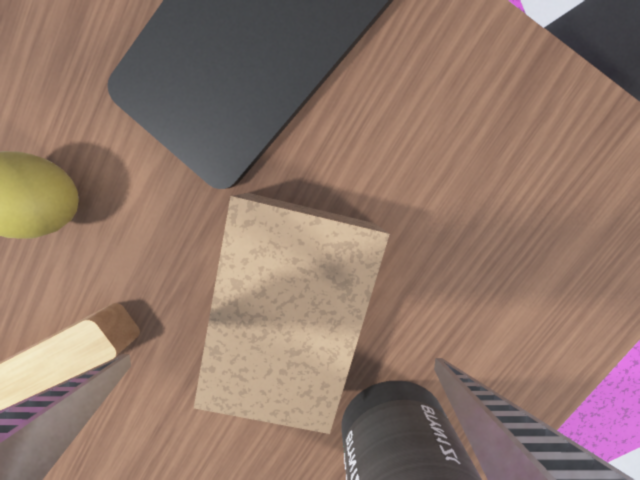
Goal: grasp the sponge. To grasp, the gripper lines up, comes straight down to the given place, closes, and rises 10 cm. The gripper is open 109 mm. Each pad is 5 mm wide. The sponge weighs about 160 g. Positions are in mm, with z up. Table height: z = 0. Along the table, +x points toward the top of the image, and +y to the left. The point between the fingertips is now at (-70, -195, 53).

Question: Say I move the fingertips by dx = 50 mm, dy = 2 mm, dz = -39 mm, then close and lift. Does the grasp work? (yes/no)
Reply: no

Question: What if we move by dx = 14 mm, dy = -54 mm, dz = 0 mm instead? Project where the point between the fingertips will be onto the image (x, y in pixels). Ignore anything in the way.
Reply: (436, 324)

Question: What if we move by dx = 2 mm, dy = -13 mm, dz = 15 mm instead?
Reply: (321, 388)

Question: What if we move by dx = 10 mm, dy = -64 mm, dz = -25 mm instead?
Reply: (435, 303)

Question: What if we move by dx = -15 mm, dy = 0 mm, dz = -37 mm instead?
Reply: (293, 341)
